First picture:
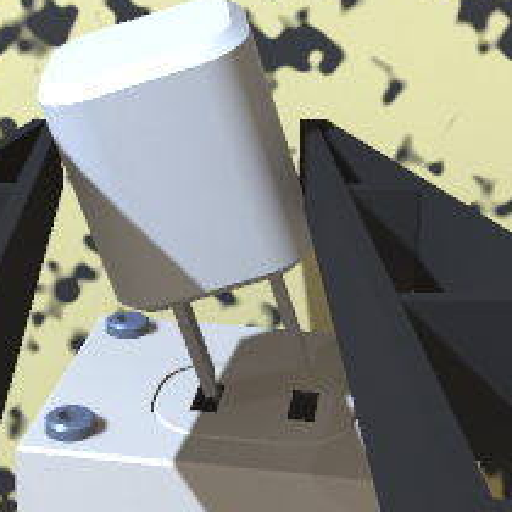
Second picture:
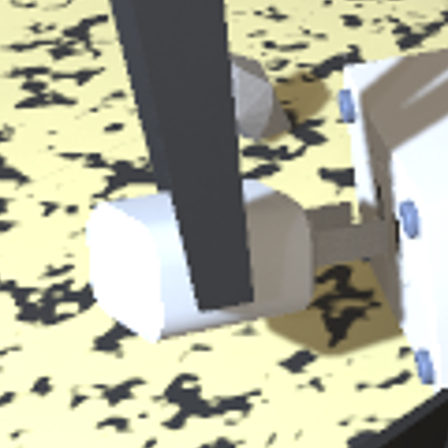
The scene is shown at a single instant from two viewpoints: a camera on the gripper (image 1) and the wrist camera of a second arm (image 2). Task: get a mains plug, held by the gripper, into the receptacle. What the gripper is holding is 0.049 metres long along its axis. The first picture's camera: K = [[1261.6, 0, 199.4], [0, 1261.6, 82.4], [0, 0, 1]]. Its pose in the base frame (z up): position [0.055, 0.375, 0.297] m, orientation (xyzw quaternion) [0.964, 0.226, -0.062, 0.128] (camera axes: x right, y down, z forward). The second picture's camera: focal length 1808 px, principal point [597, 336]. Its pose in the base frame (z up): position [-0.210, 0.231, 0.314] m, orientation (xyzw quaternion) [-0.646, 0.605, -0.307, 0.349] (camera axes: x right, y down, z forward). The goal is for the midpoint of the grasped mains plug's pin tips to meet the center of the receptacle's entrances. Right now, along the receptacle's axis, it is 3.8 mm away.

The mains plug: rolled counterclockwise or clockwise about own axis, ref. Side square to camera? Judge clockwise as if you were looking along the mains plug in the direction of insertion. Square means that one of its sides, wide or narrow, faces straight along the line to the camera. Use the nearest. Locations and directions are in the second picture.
Clockwise
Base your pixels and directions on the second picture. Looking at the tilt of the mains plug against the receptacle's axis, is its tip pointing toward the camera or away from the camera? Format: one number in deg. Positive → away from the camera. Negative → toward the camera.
19.9
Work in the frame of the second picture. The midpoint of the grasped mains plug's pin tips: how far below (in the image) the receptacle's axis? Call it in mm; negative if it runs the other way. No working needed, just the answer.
0.8
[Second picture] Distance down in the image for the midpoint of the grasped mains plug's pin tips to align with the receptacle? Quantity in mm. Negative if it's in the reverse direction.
-0.8
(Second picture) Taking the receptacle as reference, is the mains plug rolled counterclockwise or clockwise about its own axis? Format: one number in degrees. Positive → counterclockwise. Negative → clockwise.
11.0
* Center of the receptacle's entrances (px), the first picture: [255, 401]
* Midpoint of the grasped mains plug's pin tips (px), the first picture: [256, 371]
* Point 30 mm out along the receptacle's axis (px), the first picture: [259, 183]
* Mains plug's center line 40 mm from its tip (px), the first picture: [161, 104]
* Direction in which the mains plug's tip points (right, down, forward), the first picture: [0.30, 0.89, 0.34]
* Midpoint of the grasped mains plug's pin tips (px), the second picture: [369, 226]
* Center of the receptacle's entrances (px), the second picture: [388, 218]
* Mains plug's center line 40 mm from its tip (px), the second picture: [166, 264]
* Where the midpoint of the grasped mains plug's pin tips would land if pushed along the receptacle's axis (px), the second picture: [389, 222]
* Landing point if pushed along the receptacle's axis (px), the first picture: [256, 398]
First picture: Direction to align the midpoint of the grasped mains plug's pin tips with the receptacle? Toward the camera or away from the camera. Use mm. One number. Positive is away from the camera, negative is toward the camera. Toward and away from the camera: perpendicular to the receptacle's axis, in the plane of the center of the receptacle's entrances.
-0.9
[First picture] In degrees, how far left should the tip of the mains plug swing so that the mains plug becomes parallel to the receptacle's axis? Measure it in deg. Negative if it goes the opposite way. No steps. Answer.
17.7
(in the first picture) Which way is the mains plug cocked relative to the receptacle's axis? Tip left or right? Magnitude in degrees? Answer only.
Right, 17.7°
